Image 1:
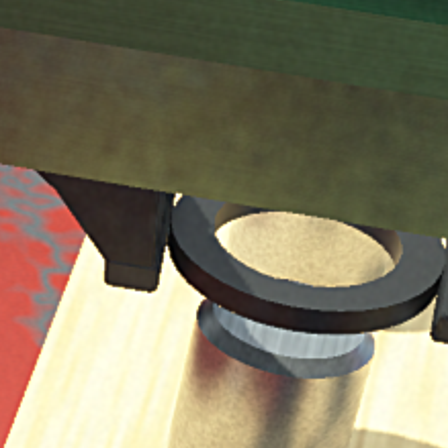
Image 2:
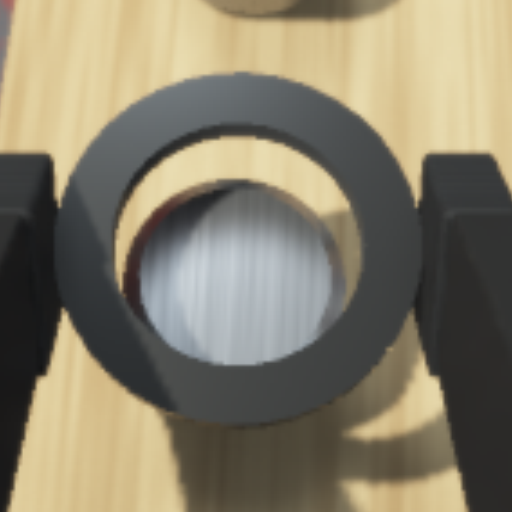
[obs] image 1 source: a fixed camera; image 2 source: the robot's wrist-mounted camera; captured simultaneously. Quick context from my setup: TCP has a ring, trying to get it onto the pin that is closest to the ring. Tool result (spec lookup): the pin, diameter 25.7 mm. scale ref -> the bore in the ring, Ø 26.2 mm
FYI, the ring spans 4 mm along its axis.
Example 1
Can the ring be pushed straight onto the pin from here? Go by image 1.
No. Swing the ring's back end 2.0° right and 2.4° away from the camera, pivoting on its bottom. Then slide it straight on.
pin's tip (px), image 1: [288, 317]
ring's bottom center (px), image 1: [302, 260]
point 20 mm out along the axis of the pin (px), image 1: [319, 194]
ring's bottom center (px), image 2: [237, 251]
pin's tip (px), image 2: [235, 276]
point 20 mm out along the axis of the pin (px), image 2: [242, 217]
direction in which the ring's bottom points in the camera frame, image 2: [0.00, 0.33, 0.94]
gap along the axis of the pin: 9 mm
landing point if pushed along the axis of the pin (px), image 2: [234, 276]
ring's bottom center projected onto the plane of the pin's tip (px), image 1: [288, 317]

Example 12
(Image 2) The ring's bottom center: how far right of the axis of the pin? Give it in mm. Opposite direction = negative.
0

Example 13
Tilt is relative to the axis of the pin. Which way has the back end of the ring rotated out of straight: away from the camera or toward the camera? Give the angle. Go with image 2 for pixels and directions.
Toward the camera, 2.5°
